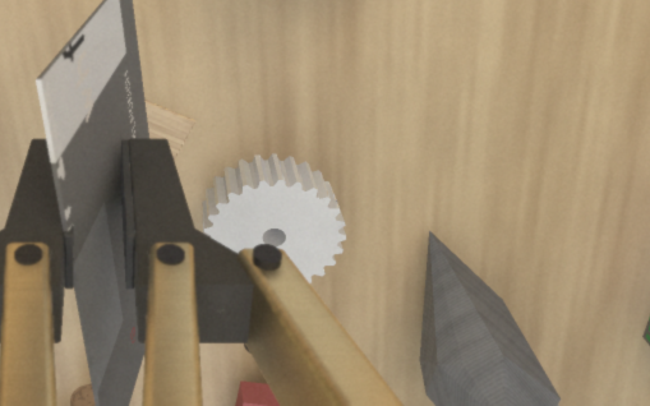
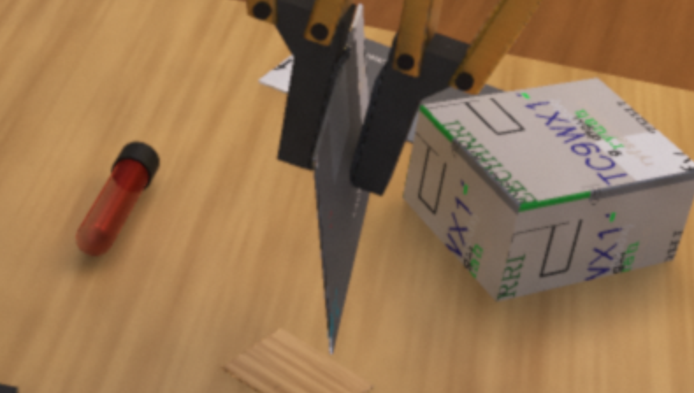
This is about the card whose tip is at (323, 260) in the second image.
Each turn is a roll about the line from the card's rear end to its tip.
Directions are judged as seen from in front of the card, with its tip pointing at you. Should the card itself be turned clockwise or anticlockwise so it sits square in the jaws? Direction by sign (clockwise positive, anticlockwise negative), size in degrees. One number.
17
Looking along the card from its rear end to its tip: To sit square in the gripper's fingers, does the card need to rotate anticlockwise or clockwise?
anticlockwise
